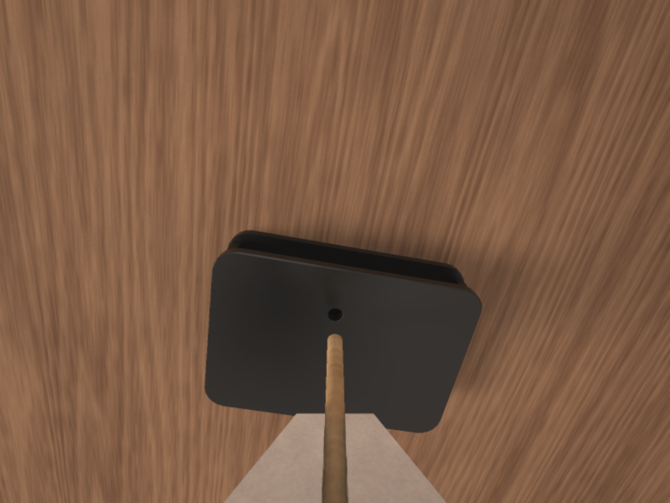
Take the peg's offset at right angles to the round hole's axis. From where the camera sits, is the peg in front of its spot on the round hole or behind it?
behind
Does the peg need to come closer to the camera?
Yes.
